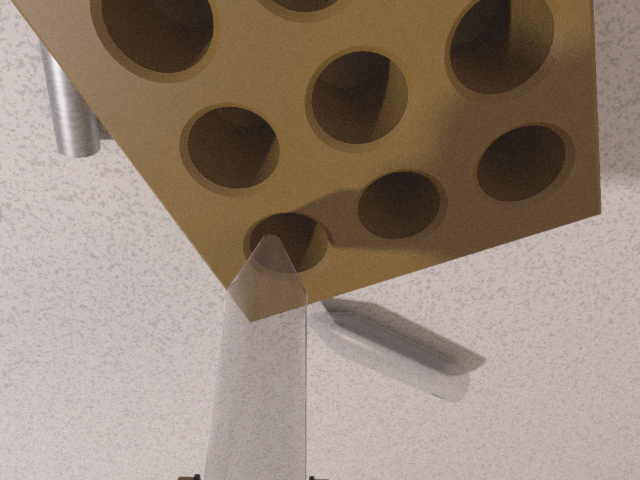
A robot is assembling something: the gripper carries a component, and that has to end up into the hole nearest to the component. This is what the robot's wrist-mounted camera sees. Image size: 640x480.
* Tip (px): (271, 240)
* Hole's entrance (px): (288, 248)
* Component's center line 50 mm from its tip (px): (259, 420)
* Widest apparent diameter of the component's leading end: 18 px
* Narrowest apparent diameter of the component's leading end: 11 px
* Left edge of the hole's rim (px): (248, 246)
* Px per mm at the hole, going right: 3.3
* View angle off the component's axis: 51°
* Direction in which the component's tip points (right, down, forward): [-0.01, -0.78, 0.63]
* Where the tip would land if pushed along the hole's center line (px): (272, 221)

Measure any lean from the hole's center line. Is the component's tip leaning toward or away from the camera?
It's leaning toward the camera.

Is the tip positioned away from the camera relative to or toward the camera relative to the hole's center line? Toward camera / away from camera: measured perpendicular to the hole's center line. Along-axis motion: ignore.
Toward

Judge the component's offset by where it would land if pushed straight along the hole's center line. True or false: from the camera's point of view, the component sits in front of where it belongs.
True
